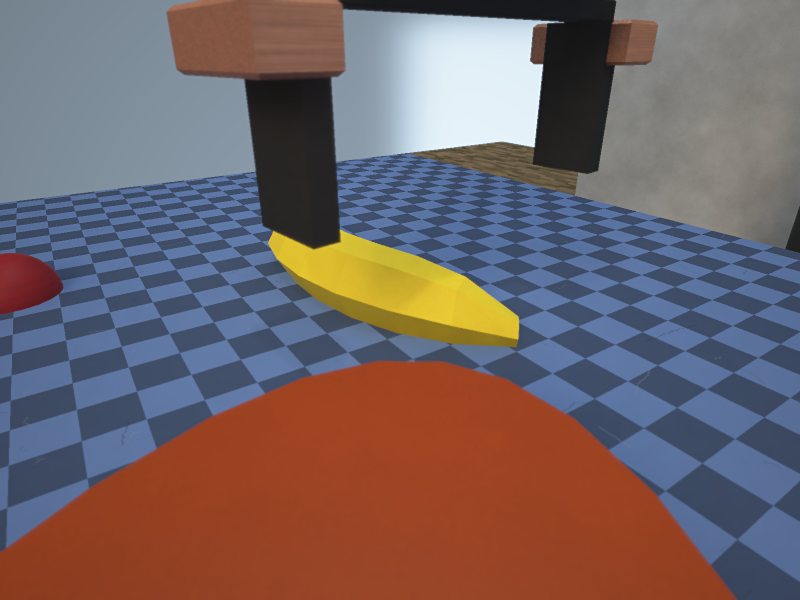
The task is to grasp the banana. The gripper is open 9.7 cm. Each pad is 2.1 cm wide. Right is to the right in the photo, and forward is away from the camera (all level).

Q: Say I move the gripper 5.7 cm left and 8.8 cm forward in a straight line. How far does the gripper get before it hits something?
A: All the way
